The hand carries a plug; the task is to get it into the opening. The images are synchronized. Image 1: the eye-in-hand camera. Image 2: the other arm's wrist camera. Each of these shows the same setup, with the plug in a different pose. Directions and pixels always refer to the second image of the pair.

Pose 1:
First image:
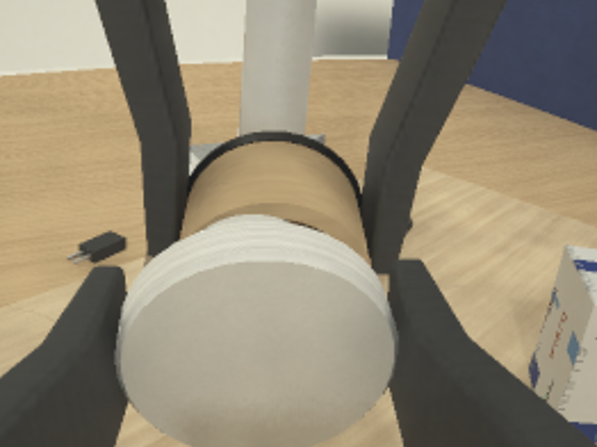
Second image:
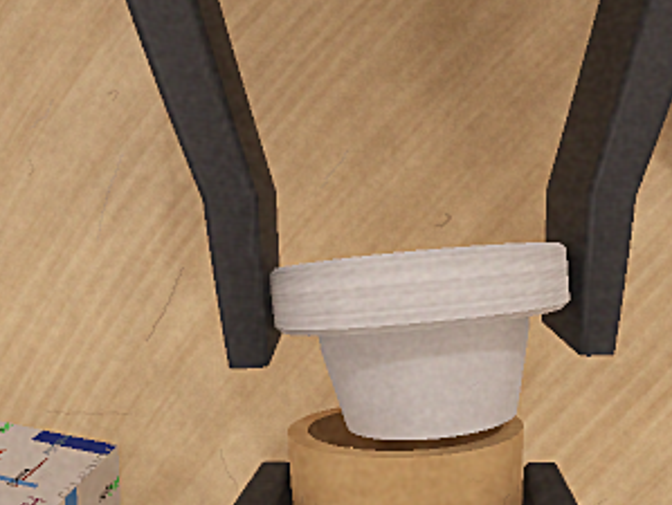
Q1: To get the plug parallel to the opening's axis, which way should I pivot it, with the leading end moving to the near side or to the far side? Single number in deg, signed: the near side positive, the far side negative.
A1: 0.5
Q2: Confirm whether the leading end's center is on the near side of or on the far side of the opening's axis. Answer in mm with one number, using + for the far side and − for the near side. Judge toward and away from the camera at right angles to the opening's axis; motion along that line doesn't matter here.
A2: -5.1
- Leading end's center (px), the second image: [431, 416]

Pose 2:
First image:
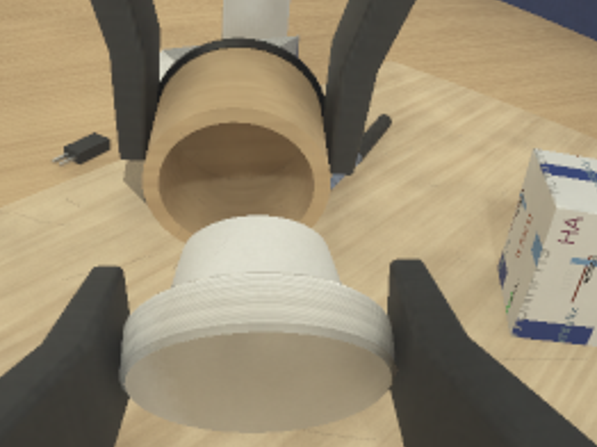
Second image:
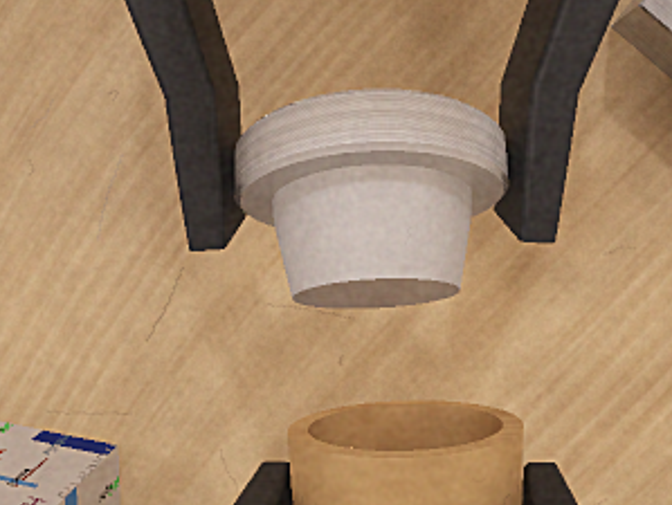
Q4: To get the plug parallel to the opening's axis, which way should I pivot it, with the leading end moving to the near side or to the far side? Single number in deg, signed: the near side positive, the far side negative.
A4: -12.2
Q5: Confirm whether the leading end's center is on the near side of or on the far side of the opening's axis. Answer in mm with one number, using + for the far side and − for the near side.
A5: -0.4
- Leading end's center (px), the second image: [376, 295]
